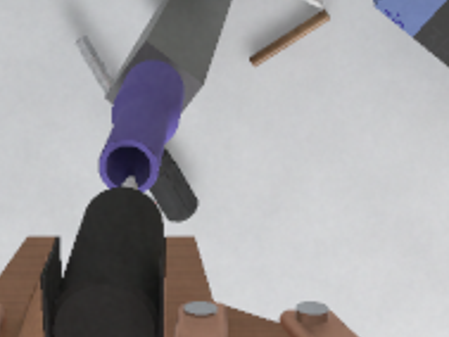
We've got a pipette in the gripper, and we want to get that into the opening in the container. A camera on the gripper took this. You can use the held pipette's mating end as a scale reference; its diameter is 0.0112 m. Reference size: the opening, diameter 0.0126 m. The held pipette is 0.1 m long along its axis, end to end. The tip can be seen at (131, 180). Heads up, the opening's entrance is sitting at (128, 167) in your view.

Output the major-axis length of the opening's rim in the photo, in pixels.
46 px

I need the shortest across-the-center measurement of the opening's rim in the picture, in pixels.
43 px

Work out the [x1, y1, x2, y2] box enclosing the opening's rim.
[105, 145, 151, 189]

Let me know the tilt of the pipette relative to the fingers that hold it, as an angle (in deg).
0°

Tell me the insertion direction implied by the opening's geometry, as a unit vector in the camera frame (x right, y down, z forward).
[0.06, -0.42, 0.91]

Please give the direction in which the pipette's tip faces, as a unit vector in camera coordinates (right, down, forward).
[0.00, -0.34, 0.94]

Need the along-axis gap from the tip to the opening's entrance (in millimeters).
0.3 mm

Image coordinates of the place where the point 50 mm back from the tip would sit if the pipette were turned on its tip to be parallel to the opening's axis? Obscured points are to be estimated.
(107, 255)

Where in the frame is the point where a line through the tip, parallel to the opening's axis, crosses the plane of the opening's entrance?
(131, 180)

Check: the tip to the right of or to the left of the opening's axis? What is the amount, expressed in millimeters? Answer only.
Right, 1.8 mm

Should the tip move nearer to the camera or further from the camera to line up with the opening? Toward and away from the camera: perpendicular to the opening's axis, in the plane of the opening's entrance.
Nearer

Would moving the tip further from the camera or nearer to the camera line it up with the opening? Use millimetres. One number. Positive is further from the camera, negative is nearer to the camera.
-3.1

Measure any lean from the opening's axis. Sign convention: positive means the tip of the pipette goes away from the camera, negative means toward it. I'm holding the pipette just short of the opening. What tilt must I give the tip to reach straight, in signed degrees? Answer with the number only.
-6

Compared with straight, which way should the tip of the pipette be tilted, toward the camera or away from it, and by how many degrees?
Toward the camera, 6°
